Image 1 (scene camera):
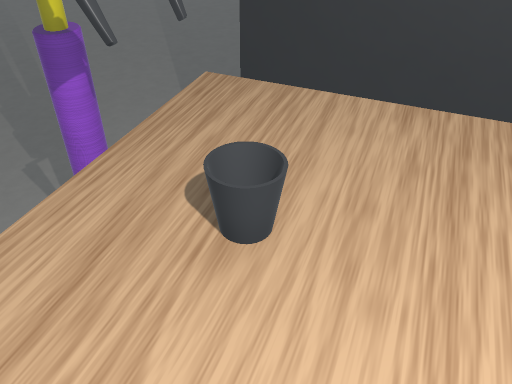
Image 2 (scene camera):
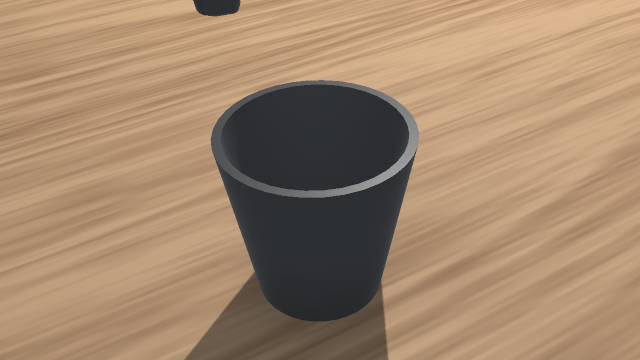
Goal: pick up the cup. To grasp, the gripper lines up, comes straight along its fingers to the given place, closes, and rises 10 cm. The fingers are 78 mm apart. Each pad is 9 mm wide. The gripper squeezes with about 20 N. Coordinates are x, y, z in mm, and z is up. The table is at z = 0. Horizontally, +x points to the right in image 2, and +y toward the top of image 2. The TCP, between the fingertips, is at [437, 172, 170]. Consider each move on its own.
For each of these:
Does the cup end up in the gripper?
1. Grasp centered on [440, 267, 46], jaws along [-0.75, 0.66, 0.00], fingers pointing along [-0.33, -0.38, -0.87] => No
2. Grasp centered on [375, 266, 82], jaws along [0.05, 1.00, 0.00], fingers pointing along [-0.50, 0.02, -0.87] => No
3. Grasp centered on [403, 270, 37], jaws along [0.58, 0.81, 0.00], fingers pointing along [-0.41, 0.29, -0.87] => Yes
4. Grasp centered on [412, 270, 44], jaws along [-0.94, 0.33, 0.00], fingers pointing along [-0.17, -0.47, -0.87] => Yes
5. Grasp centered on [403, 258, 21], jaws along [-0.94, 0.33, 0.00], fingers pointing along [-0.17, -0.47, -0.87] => Yes
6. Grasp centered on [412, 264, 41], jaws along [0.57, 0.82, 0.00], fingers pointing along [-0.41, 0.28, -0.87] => Yes
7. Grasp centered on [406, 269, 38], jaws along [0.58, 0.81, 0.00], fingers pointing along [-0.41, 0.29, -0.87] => Yes
